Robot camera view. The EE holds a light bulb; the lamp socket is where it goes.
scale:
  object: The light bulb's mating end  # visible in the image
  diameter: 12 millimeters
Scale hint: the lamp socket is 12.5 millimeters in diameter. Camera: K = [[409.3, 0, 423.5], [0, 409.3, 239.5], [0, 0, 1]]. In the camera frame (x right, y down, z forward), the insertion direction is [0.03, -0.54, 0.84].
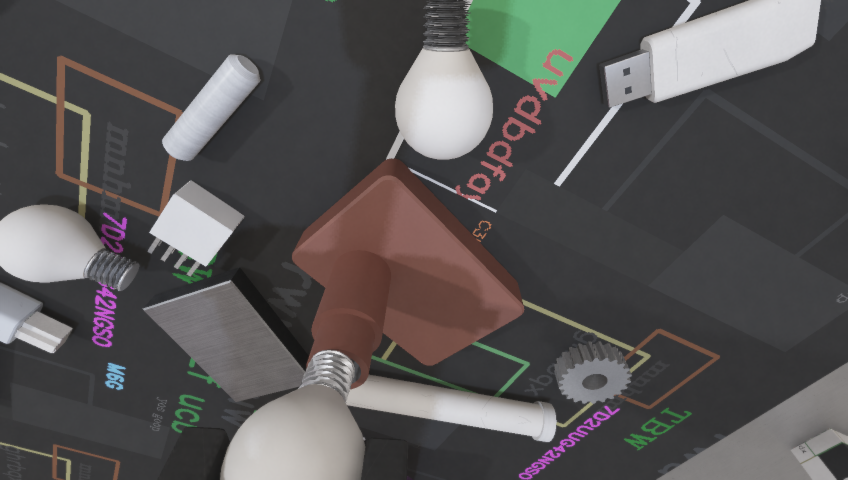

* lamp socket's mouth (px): (337, 370)
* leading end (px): (332, 366)
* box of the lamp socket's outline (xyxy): [314, 354, 360, 385]
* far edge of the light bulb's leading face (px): (328, 382)
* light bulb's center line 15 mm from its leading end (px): (315, 414)
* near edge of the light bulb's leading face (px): (337, 349)
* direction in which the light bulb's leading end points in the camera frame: [0.05, -0.44, 0.90]
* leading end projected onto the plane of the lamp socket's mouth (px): (334, 360)
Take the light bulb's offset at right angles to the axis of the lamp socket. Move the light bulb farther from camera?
Yes
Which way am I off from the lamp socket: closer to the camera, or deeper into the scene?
Closer to the camera.
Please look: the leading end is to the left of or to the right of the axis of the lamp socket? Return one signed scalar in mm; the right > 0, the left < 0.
-1.5
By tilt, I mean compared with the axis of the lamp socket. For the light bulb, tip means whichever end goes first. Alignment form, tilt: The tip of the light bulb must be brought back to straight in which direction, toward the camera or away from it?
The tip must be brought back 6° toward the camera.
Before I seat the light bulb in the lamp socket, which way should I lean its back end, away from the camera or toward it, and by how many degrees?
Away from the camera, by 6 degrees.
